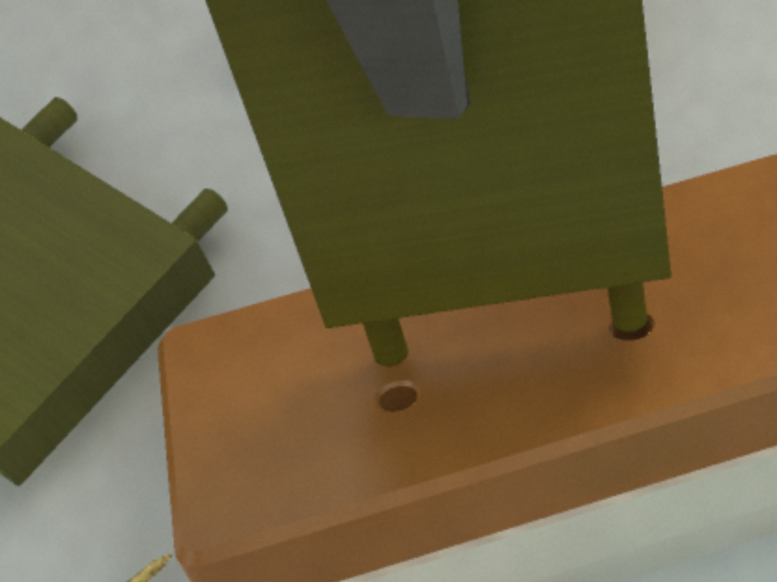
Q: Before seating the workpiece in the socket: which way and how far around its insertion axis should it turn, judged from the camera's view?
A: counterclockwise 13.6°
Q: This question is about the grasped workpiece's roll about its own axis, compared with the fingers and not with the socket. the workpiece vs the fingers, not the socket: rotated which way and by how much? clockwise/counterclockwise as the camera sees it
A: counterclockwise, 17.8°
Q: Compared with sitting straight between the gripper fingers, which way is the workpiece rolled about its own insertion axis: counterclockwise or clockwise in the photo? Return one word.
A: counterclockwise
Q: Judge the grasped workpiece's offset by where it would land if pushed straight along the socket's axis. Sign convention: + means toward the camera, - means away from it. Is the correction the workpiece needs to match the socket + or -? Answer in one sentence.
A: The correction is +.
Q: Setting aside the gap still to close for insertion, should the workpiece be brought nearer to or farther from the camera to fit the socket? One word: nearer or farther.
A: nearer
